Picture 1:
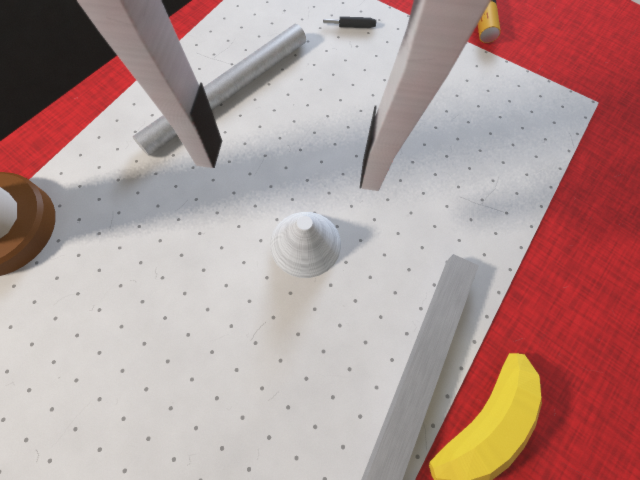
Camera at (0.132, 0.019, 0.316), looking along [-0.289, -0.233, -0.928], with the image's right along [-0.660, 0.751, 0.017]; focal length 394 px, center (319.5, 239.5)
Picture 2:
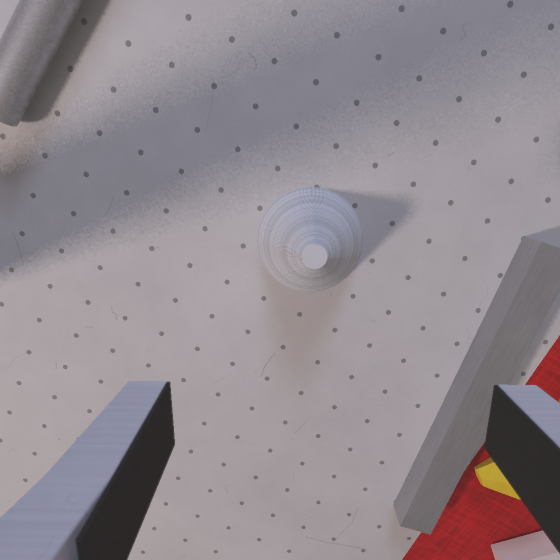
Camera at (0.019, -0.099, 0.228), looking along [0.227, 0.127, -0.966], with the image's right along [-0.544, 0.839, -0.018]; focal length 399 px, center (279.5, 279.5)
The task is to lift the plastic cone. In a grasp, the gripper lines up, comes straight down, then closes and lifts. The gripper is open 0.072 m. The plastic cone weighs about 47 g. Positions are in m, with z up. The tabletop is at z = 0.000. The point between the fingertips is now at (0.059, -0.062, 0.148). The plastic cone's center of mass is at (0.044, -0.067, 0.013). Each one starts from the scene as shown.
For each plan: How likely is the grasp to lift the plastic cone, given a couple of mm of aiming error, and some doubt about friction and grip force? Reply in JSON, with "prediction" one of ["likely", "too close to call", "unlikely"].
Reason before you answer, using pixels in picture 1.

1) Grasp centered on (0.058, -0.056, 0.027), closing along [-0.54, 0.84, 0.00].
Open fingertips: (258, 247) and (349, 260)
Their height above the table: 0.027 m
Way in: clear.
The fingers overlap it by 0.009 m from their tips.
They meet a corner or a slope.
That's too steep for friction to hold.
Answer: {"prediction": "unlikely"}

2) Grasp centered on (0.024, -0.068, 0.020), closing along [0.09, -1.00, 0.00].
Open fingertips: (286, 194) and (356, 242)
Their height above the table: 0.020 m
Way in: clear.
The fingers overlap it by 0.014 m from their tips.
They meet a corner or a slope.
That's too steep for friction to hold.
Answer: {"prediction": "unlikely"}
